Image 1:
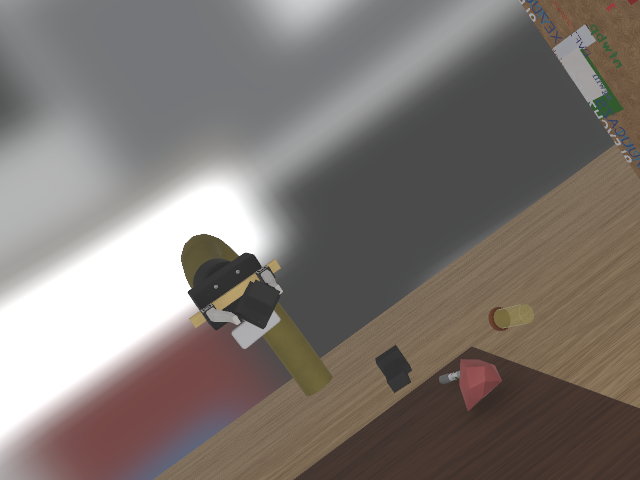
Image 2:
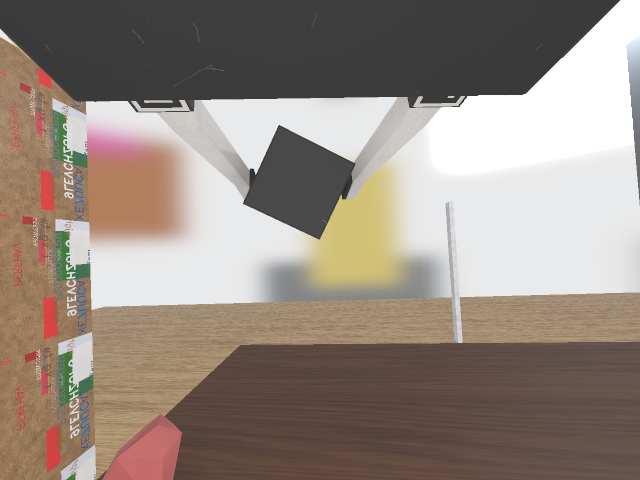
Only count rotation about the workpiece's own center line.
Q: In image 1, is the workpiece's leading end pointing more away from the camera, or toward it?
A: toward
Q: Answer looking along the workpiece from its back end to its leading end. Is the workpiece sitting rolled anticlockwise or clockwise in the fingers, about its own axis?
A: clockwise
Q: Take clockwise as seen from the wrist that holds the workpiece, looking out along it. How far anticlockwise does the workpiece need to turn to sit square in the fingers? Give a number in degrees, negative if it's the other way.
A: 28
